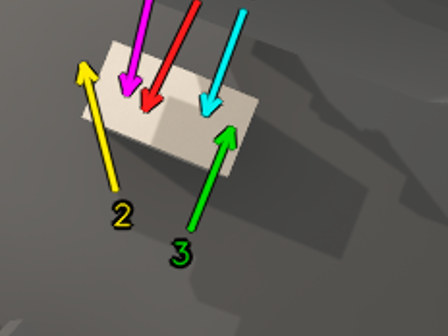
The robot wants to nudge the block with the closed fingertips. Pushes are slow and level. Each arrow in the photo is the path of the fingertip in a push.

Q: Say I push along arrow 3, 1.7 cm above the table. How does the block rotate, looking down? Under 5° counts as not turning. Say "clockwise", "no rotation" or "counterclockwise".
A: counterclockwise
